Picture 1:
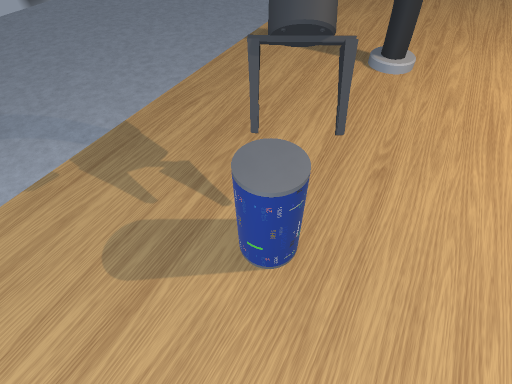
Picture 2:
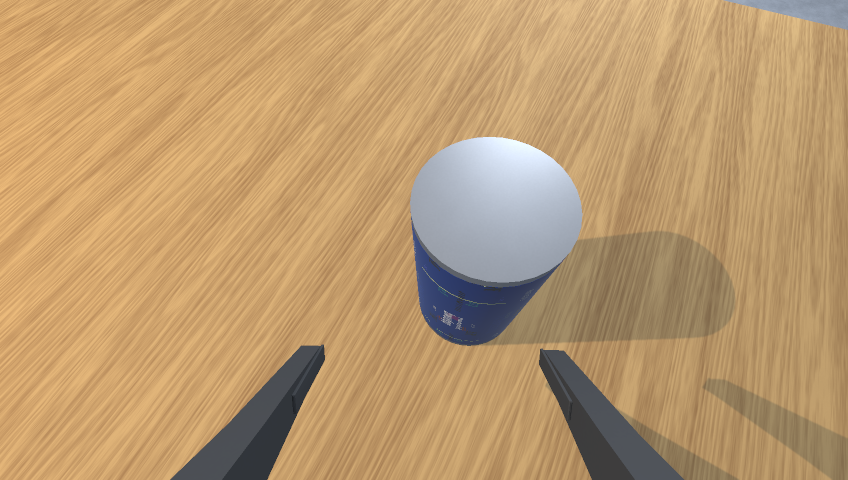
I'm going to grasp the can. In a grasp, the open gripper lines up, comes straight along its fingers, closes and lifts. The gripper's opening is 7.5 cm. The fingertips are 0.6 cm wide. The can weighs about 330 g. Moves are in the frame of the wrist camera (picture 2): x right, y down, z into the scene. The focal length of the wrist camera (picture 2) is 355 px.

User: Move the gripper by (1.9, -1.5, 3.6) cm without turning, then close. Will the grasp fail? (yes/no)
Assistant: yes
